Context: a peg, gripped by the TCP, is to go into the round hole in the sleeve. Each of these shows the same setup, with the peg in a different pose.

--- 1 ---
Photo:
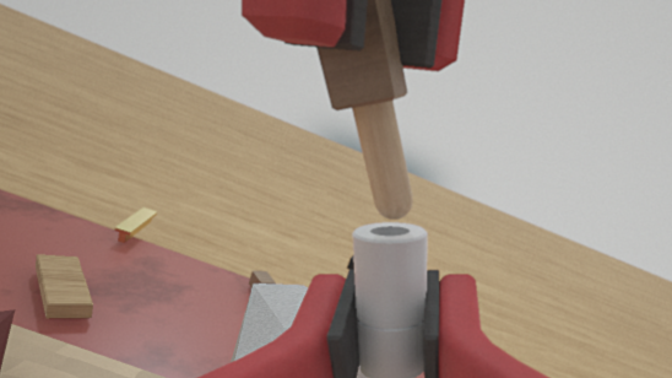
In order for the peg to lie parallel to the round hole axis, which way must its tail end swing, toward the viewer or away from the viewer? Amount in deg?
away, 1°
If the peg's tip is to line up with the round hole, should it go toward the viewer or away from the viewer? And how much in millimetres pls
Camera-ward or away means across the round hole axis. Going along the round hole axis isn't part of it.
toward, 0.7 mm

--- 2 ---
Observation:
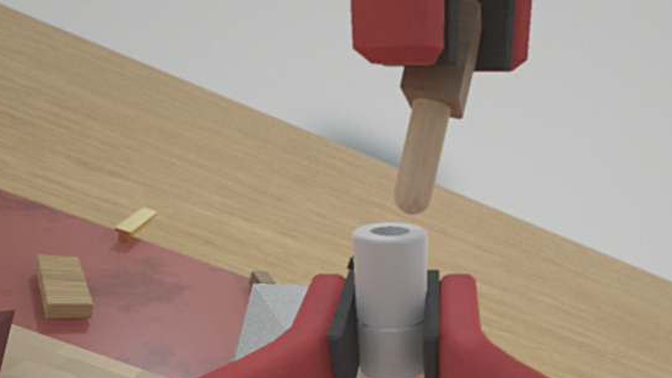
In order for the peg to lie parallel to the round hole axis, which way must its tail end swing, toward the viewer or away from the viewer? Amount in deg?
toward, 17°
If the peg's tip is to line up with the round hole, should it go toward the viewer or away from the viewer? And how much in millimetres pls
toward, 1.5 mm

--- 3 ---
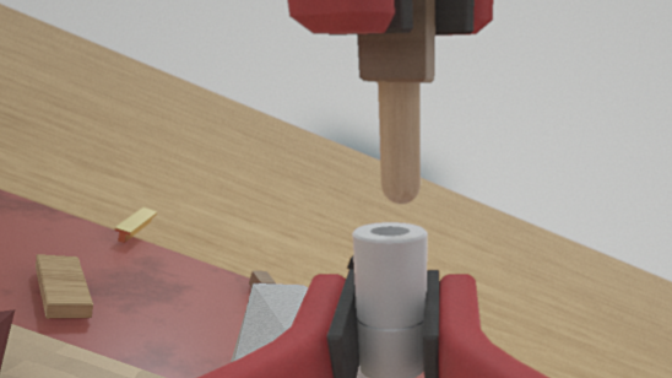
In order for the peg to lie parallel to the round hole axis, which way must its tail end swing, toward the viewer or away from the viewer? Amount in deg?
0°
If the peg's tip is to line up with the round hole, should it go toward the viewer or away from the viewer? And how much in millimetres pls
0.0 mm

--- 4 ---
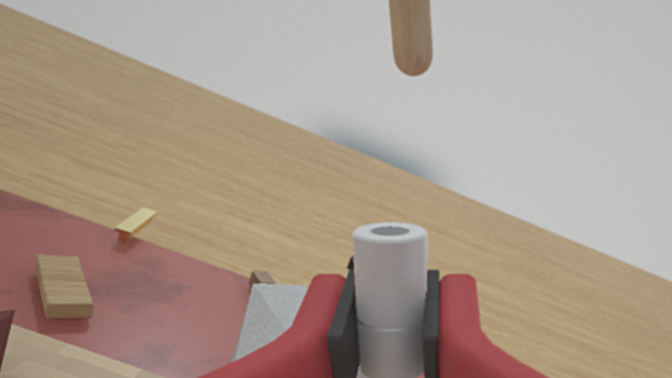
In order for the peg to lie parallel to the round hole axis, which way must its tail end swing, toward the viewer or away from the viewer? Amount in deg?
away, 1°
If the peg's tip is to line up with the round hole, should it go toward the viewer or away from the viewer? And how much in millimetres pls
toward, 6.9 mm

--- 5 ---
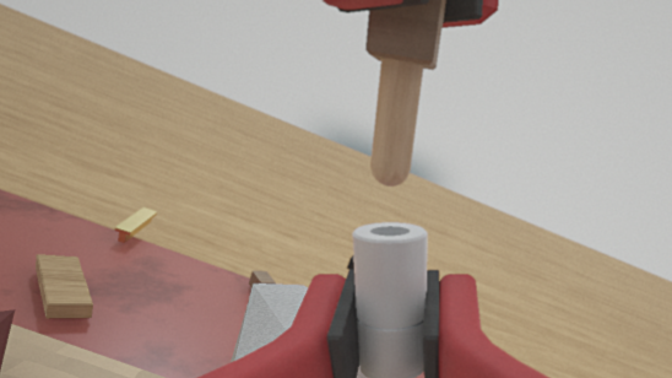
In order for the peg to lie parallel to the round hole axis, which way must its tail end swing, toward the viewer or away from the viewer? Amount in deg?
toward, 1°
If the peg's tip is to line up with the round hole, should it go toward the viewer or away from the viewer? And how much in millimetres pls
0.0 mm

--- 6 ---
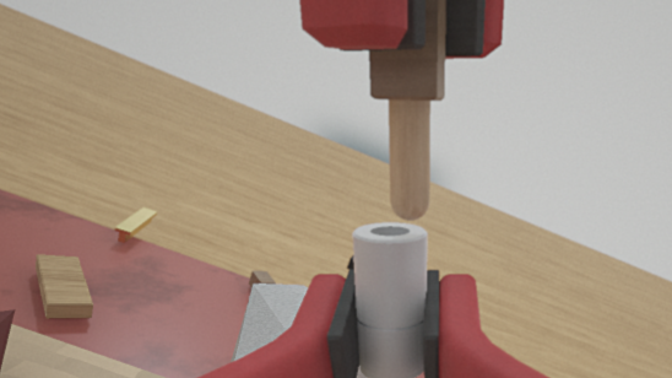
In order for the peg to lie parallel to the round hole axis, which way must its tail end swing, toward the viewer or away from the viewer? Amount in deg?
toward, 1°
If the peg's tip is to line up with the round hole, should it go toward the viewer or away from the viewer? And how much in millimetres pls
away, 1.2 mm

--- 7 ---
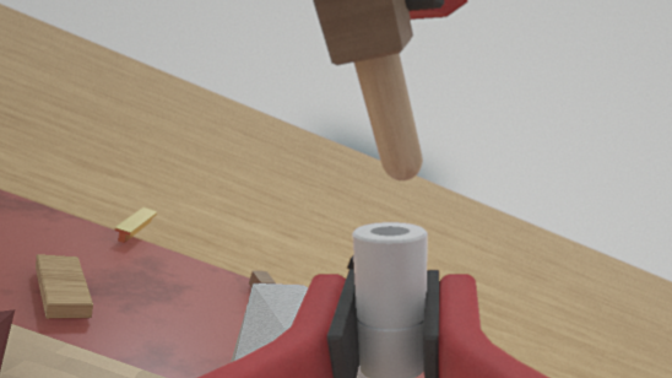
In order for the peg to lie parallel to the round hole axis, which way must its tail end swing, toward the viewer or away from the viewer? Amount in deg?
away, 12°
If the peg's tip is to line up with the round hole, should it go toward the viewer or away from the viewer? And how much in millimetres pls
away, 2.4 mm

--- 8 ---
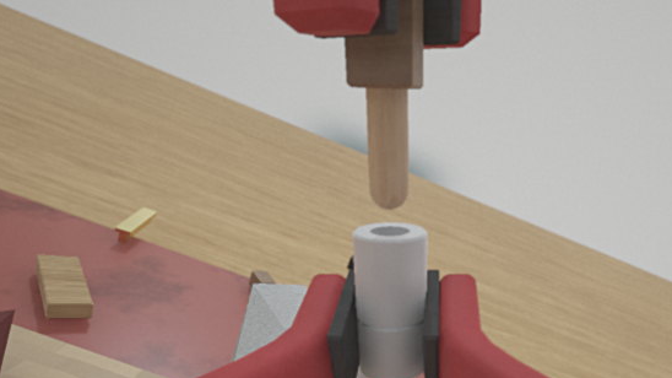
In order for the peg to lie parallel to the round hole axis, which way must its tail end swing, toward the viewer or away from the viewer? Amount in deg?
0°
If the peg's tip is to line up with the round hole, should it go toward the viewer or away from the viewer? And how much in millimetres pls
0.0 mm
